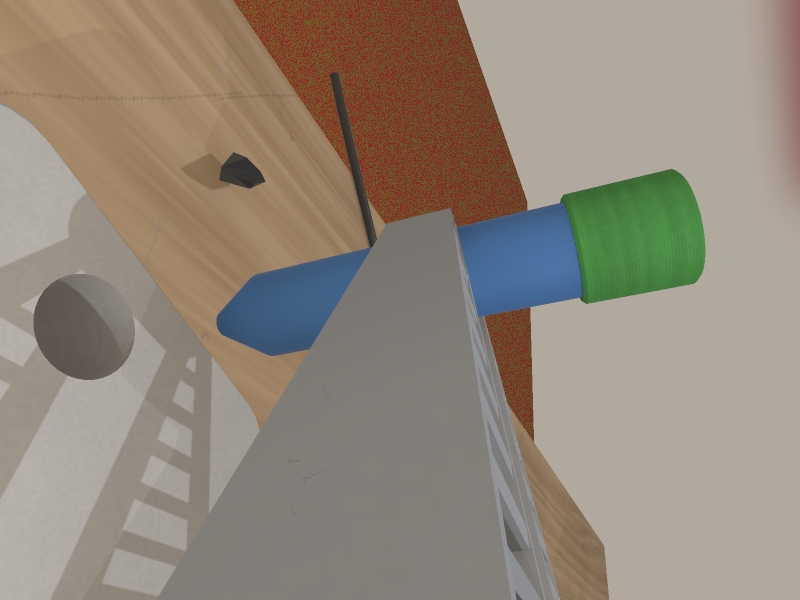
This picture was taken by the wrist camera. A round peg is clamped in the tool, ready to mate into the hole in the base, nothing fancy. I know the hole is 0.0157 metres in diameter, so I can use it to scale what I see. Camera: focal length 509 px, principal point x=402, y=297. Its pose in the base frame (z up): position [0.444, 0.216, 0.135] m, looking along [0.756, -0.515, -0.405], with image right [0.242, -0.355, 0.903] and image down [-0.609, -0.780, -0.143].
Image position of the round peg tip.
x=223, y=324

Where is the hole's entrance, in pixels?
x=89, y=326

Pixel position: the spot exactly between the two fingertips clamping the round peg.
x=436, y=262

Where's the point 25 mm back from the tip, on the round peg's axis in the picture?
x=352, y=296

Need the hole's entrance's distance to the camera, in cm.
8.8 cm

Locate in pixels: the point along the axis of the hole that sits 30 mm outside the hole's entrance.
x=256, y=286

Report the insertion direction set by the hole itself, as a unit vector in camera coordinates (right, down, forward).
[-0.92, 0.19, 0.35]

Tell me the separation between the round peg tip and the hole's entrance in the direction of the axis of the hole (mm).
6

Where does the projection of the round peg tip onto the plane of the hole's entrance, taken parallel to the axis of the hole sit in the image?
x=196, y=329

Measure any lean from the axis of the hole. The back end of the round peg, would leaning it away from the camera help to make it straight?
No

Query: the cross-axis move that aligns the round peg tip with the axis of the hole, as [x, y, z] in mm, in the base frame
[-15.7, 14.3, 1.2]

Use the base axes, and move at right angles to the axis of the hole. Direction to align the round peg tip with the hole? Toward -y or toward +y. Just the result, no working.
+y

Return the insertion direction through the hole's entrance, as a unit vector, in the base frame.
[-0.07, 0.00, -1.00]

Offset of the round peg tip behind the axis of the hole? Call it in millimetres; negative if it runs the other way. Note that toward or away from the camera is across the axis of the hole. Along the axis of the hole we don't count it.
+21

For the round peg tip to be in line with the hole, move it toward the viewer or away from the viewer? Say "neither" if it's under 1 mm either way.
Toward

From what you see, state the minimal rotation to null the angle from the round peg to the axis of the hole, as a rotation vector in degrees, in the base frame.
[-4, -6, 0]

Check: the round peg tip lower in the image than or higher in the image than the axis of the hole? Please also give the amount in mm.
4 mm lower

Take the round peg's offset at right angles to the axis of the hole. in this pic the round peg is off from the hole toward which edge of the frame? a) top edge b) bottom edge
b
